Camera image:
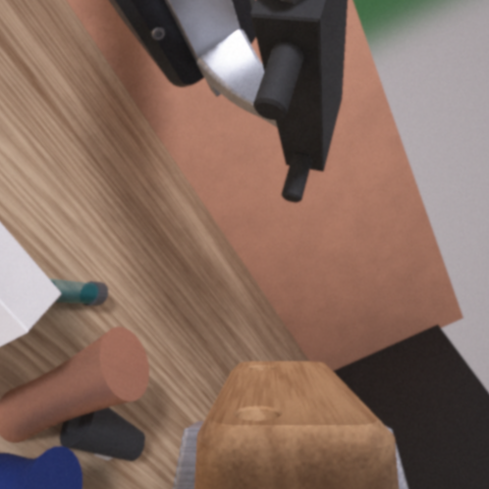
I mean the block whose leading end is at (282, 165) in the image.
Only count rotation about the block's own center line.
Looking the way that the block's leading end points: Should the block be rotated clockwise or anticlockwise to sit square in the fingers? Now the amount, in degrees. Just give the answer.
0 degrees
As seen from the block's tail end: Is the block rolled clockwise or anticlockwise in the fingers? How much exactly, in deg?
0 degrees
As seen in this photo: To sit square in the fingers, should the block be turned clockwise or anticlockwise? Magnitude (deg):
0 degrees
